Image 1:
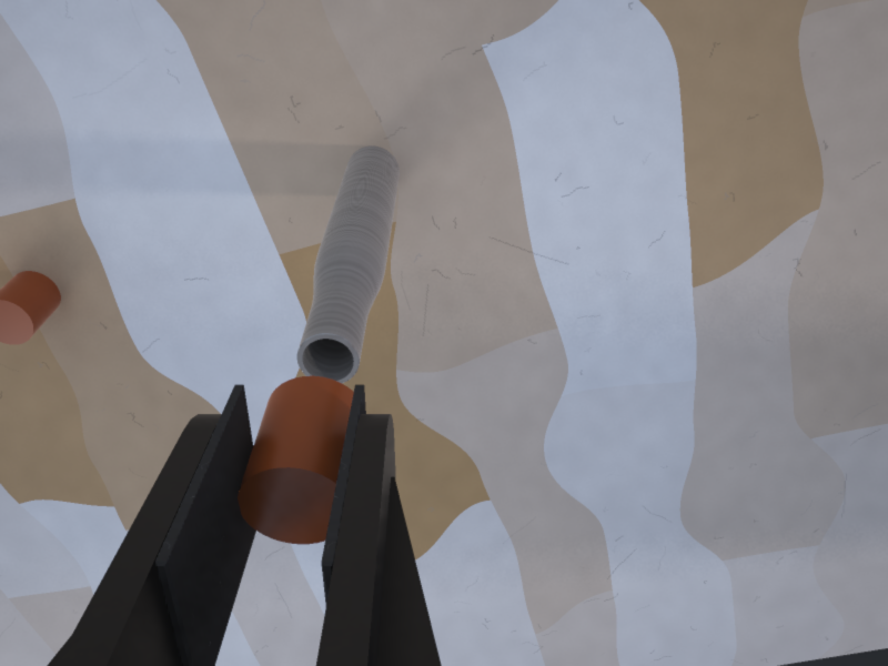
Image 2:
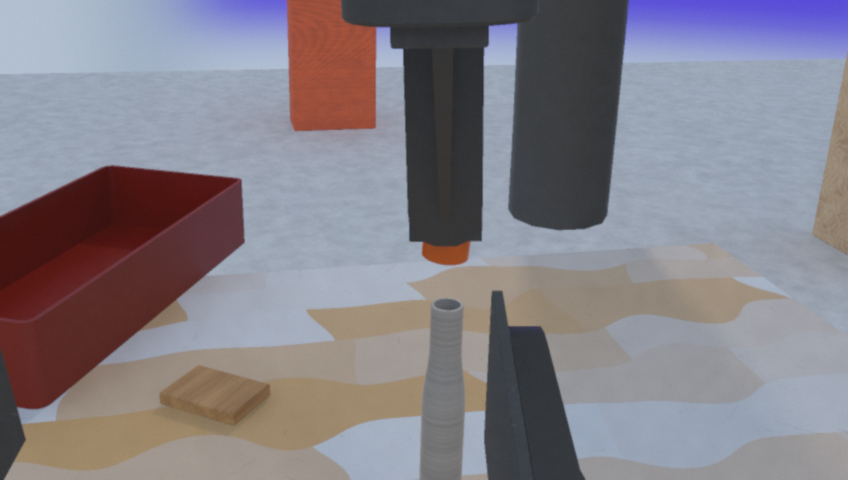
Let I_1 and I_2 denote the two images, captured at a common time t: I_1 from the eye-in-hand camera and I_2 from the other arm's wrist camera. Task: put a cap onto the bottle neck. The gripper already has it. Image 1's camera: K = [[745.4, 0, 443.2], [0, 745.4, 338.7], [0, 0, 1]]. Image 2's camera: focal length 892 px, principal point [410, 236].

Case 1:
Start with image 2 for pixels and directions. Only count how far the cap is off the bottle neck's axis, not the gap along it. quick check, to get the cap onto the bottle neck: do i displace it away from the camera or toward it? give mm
toward the camera, 0.7 mm
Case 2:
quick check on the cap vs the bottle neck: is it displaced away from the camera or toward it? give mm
away from the camera, 0.7 mm
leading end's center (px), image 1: [317, 413]
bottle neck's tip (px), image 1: [328, 360]
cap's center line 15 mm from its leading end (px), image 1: [300, 485]
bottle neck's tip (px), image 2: [447, 304]
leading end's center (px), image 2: [444, 255]
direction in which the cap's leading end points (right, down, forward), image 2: [-0.10, 0.92, 0.38]
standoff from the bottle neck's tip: 16.9 mm
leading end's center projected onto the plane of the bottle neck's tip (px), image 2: [443, 303]
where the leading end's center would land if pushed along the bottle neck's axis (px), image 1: [331, 353]
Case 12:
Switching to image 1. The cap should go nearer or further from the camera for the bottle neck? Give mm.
Further, 1.5 mm.
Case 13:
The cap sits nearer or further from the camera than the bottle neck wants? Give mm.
Nearer, 1.5 mm.
